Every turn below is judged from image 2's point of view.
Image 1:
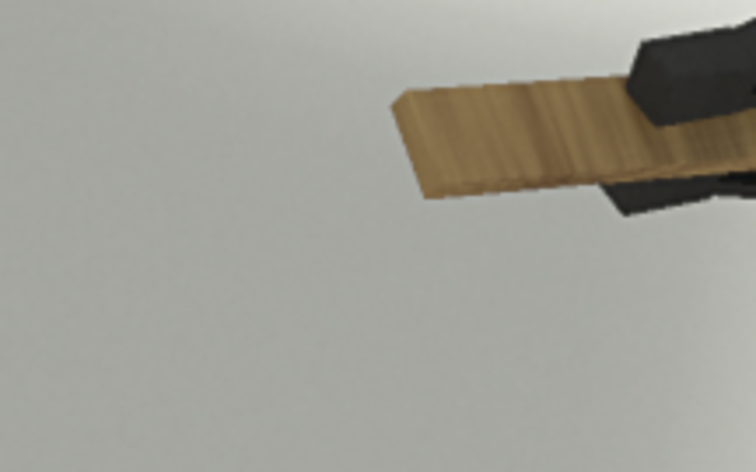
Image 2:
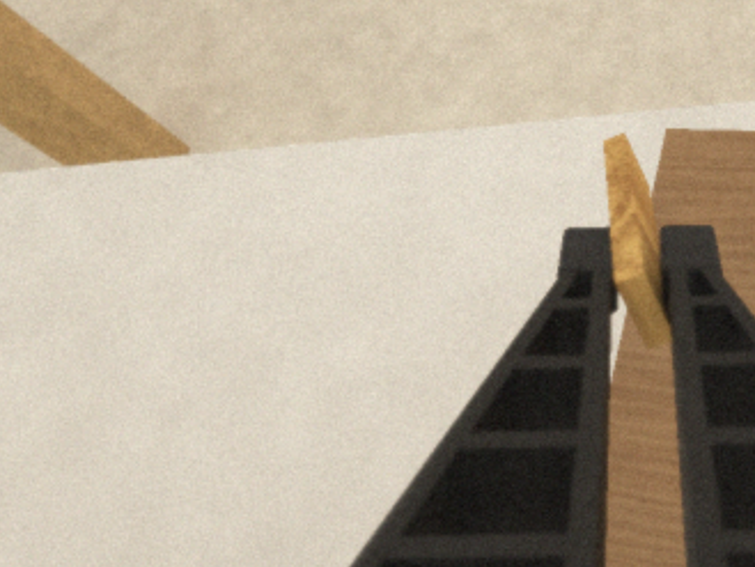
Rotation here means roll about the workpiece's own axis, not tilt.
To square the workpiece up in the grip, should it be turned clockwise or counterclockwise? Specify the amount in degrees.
Clockwise, 21°
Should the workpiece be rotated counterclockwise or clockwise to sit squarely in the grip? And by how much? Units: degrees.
Clockwise, 21°
